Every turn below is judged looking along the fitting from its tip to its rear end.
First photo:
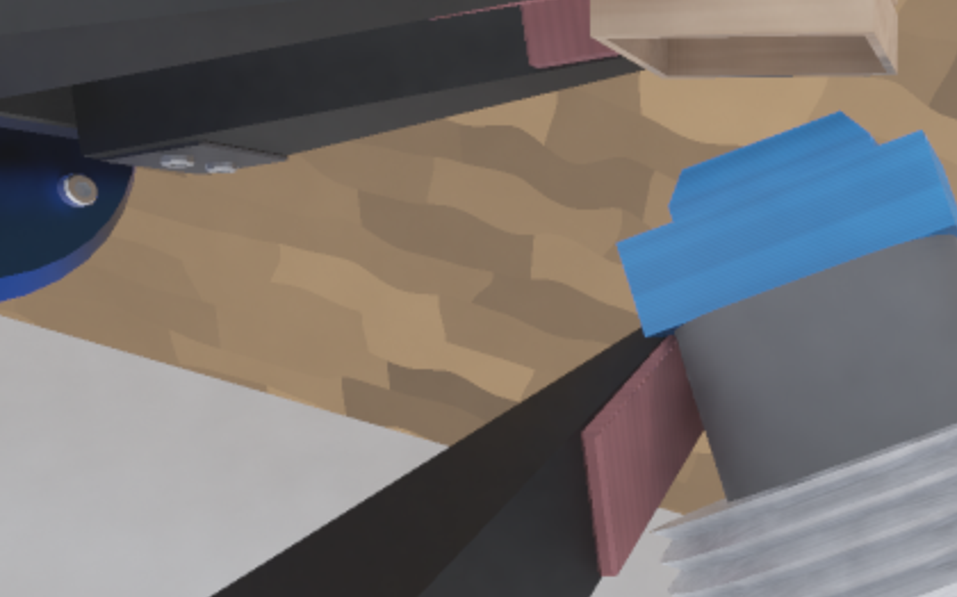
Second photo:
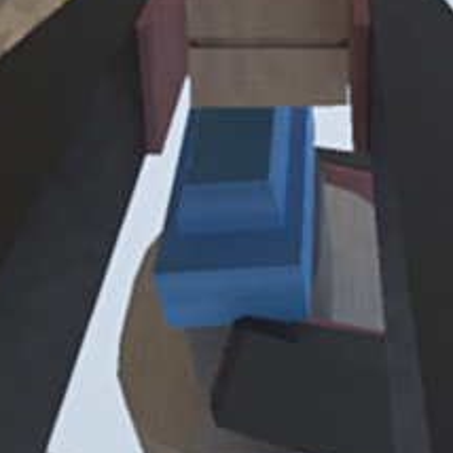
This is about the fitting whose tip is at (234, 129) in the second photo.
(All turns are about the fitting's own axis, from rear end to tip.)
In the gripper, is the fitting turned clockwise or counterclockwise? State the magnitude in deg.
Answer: 7 degrees clockwise
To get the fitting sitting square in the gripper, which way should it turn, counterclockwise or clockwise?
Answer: Counterclockwise
